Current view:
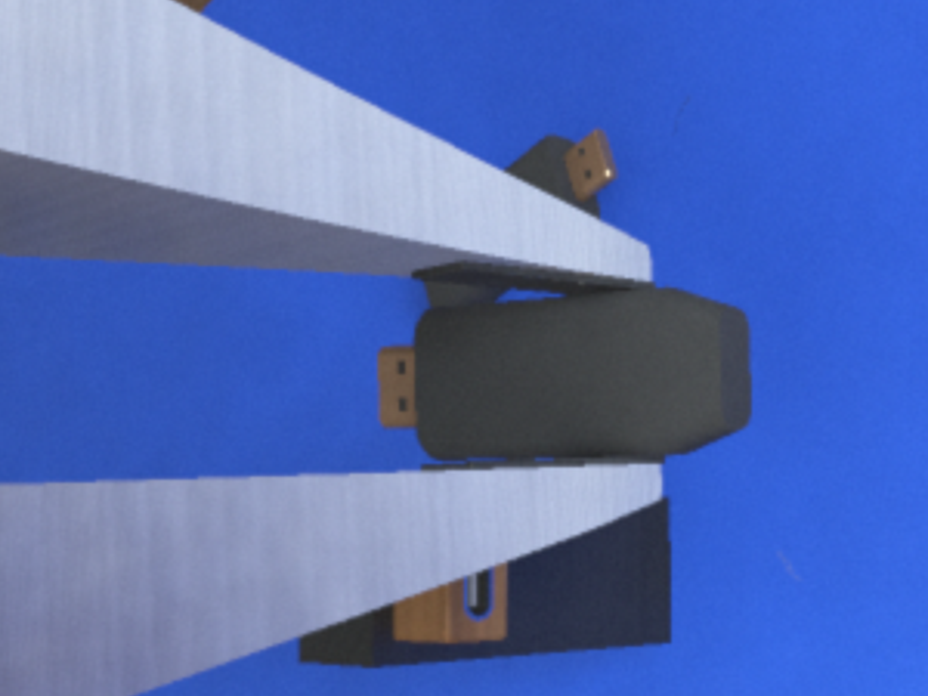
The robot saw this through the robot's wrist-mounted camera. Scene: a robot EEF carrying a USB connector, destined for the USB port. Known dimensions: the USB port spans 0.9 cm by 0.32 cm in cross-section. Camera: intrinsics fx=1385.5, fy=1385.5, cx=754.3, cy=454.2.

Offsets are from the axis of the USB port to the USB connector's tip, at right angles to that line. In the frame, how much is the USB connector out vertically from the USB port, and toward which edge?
20.1 mm, toward the top edge
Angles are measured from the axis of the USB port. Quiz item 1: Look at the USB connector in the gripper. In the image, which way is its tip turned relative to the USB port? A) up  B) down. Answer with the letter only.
A
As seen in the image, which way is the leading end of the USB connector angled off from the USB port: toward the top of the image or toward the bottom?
top
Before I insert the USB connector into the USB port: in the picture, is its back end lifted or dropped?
Dropped
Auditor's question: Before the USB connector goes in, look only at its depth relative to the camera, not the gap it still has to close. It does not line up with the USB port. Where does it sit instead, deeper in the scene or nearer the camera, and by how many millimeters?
Nearer the camera, 13.6 mm
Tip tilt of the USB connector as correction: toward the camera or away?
As correction, the tip should be tilted 11° away from the camera.
